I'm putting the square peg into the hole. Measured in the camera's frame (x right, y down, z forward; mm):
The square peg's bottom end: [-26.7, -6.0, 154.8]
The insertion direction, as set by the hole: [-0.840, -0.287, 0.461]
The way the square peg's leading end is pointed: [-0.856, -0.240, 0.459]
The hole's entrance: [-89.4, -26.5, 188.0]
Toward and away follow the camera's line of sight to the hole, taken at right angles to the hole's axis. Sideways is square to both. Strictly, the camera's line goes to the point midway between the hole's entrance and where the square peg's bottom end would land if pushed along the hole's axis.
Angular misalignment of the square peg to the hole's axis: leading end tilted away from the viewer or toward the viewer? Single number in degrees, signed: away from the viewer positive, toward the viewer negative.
0

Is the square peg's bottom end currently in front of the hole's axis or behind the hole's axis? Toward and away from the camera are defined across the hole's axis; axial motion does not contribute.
Behind

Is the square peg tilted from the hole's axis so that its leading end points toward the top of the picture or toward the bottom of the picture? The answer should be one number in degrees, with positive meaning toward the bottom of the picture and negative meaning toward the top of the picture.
3
